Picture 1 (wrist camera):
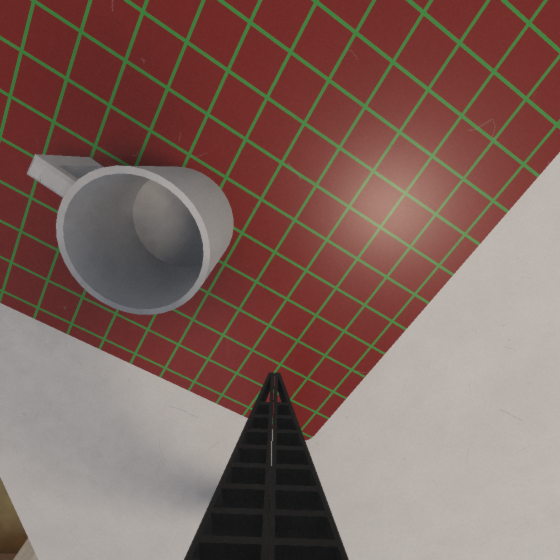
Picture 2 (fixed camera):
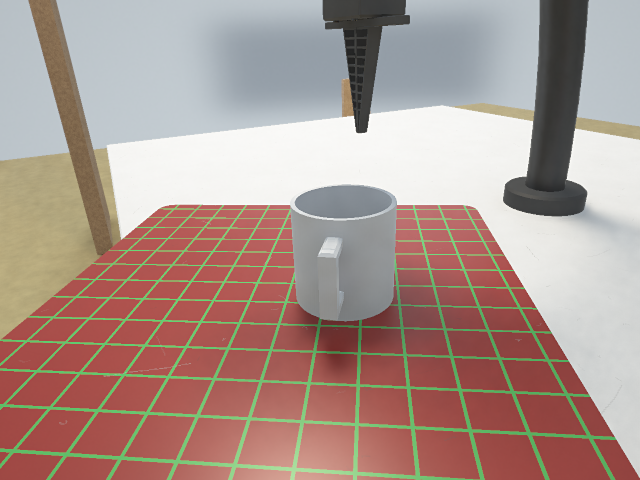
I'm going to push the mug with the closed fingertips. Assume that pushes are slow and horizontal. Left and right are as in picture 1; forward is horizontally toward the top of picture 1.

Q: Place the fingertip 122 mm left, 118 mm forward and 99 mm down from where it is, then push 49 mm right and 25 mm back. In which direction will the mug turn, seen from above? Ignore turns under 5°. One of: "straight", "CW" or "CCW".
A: CW
